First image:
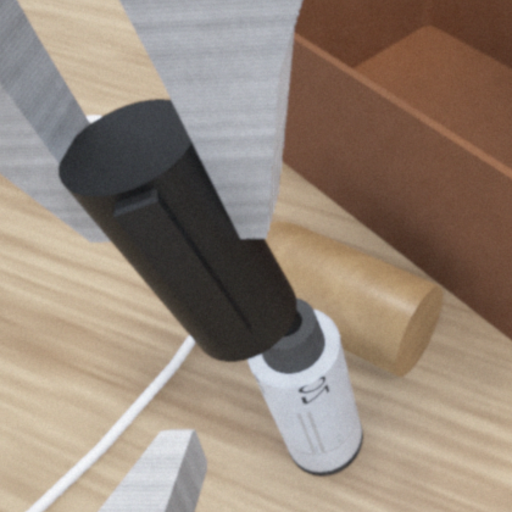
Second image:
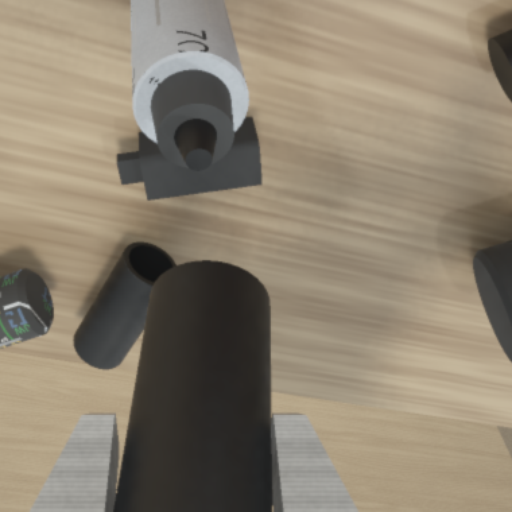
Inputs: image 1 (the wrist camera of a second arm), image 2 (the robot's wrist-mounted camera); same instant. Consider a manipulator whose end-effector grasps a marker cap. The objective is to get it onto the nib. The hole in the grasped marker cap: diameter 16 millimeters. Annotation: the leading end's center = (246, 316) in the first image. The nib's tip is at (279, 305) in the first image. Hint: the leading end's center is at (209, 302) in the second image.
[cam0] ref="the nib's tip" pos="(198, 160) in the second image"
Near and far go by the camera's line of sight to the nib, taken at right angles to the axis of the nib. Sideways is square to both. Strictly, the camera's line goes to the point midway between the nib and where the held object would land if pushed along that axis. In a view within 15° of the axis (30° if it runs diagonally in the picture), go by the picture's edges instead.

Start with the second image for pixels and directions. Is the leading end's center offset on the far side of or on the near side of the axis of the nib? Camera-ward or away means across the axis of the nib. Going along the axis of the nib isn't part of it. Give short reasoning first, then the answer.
The second image: leading end at (209, 302), nib at (198, 160)
The first image: leading end at (246, 316), nib at (279, 305)
Let g be the gap along the axis, d the offset away from the second image's camera, and s the offset to the right in the second image
s ≈ -1.3 mm
In the second image it looks 23.3 mm out along the axis: 0.6 g + 0.8 d + 0.01 s = 23.3
In the first image it looks 0.3 mm out along the axis: 0.58 g - 0.76 d - 0.28 s = 0.3
Solving: g = 19.2 mm, d = 14.7 mm
So: far side
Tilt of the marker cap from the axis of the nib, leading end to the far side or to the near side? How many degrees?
1° to the far side
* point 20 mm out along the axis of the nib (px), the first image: (261, 251)
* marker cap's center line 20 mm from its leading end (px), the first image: (201, 250)
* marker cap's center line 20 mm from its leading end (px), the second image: (201, 407)
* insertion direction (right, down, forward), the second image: [-0.08, -0.62, 0.78]
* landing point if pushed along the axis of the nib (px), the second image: (199, 224)
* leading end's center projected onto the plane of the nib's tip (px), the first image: (267, 365)
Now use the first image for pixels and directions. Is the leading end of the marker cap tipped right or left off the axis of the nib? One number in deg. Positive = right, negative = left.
8
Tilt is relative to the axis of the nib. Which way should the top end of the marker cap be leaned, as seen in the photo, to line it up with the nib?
Right
